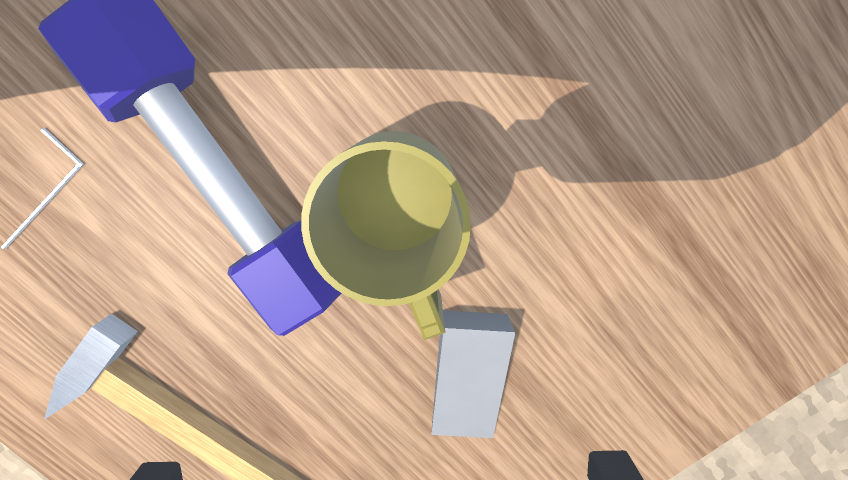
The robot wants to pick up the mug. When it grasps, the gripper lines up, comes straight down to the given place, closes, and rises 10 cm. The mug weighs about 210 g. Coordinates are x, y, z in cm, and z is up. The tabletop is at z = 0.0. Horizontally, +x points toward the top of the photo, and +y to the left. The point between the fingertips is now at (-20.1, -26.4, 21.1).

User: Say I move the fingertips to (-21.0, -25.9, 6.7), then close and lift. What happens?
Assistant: It's held firmly, and lifts cleanly.
